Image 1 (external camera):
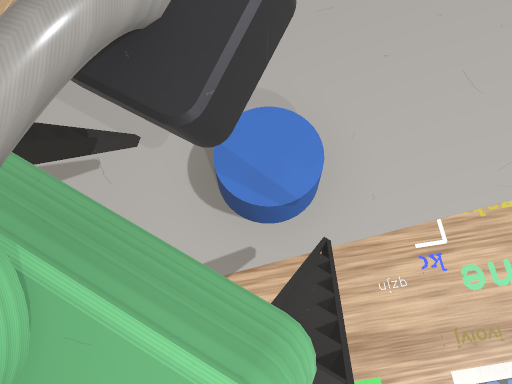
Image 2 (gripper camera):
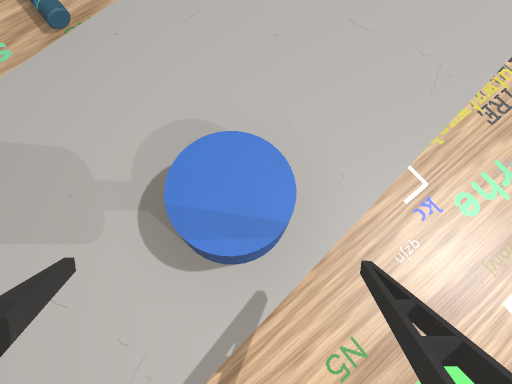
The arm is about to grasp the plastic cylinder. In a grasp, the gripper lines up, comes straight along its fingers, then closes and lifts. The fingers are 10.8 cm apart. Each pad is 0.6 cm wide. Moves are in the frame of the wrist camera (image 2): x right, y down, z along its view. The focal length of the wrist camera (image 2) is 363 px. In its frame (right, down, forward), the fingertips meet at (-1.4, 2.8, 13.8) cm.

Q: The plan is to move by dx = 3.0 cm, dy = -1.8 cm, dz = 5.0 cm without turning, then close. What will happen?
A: A finger hits the plastic cylinder on the way in.
